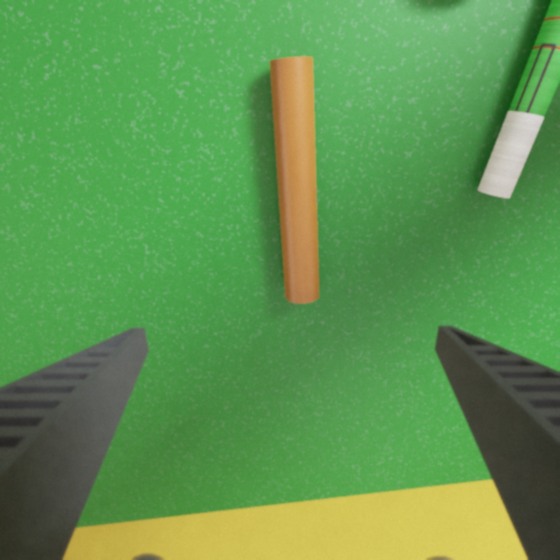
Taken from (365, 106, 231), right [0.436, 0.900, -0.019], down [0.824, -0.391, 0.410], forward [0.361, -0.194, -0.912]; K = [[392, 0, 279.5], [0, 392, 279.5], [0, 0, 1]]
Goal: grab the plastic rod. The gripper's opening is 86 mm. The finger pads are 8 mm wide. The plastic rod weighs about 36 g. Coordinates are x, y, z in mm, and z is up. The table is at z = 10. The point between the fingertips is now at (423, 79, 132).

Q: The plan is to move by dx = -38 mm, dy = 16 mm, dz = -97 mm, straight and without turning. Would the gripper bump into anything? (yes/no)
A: no

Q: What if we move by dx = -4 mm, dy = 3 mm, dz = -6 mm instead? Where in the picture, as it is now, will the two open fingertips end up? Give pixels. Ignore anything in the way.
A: (152, 314) and (433, 312)

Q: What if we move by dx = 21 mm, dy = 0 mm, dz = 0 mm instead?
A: (183, 389) and (456, 389)

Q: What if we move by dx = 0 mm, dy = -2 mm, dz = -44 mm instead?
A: (179, 280) and (394, 278)

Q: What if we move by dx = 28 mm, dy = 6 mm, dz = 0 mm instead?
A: (211, 399) and (481, 399)

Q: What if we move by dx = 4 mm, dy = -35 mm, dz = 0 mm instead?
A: (62, 386) and (332, 386)

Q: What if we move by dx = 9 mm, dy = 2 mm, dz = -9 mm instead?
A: (177, 343) and (442, 342)

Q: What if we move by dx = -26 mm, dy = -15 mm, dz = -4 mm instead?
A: (59, 281) and (355, 278)

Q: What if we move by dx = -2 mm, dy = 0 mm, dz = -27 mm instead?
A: (168, 294) and (408, 291)
